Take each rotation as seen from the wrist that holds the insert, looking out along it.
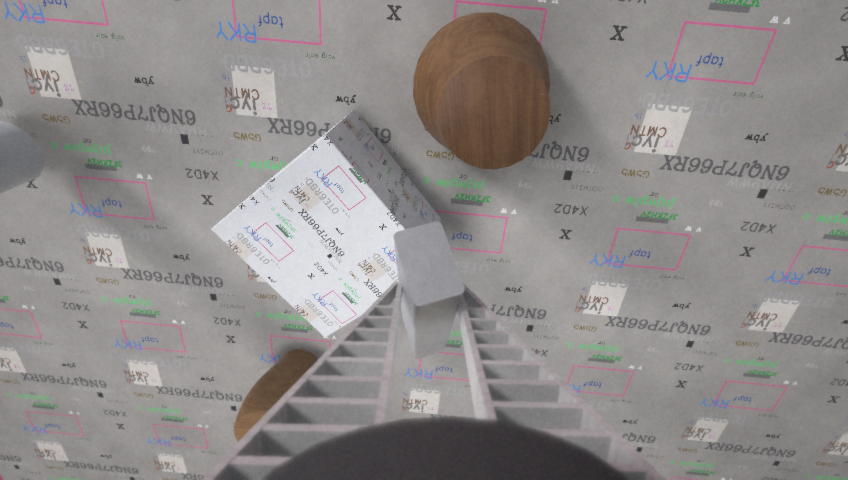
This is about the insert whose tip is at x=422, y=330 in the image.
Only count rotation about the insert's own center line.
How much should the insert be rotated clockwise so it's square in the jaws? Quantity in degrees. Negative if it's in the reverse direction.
17.8

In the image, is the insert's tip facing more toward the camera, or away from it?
away
